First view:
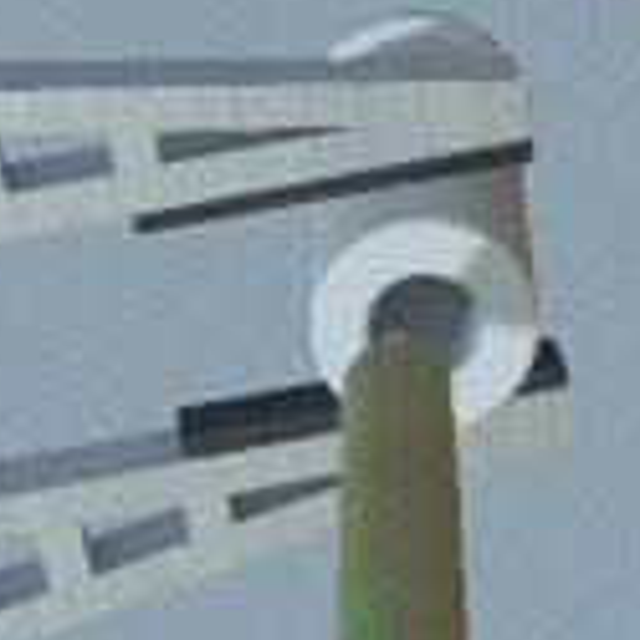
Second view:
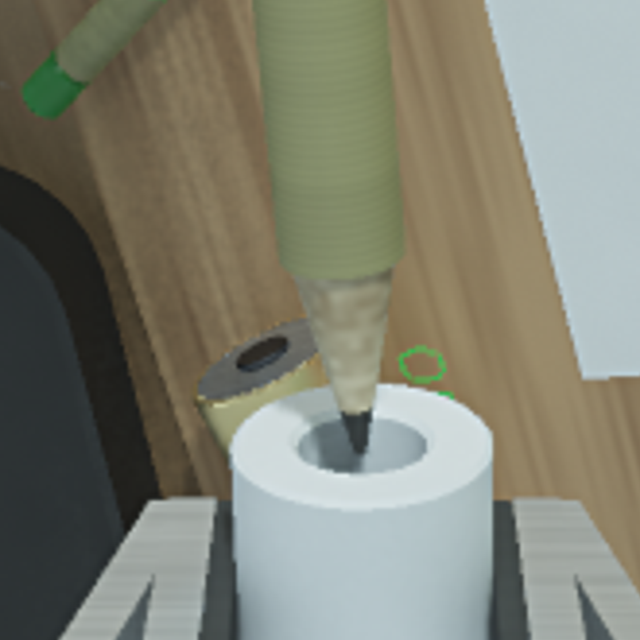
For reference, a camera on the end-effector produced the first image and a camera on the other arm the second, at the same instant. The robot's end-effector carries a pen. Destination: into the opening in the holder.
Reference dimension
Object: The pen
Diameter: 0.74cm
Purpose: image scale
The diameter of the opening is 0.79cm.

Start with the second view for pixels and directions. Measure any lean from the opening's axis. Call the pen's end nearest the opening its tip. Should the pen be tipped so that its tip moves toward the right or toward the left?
Its tip should move toward the left.

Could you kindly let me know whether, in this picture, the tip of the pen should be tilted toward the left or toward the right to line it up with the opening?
The tip should be tilted toward the left.

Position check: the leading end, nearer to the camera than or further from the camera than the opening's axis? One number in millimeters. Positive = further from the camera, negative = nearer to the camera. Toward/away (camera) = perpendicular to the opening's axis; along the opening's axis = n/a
-2.0

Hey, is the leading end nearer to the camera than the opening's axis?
Yes

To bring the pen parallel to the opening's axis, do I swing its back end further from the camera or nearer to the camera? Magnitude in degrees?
0 deg

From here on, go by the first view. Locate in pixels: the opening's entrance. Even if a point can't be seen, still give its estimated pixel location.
(425, 329)

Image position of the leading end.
(396, 333)

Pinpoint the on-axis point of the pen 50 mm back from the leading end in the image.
(400, 591)

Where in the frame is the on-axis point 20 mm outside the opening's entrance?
(430, 439)

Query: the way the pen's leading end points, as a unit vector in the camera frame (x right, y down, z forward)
[0.00, -0.41, 0.91]

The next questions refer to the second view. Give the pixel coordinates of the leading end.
(360, 452)

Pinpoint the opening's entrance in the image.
(362, 439)

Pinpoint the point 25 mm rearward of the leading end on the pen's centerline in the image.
(324, 55)

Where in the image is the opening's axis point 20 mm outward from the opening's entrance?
(357, 129)

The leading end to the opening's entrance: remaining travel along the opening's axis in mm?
0.2 mm

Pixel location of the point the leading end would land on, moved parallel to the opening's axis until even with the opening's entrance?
(360, 455)

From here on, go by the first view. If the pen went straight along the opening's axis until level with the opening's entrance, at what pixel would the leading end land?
(396, 332)
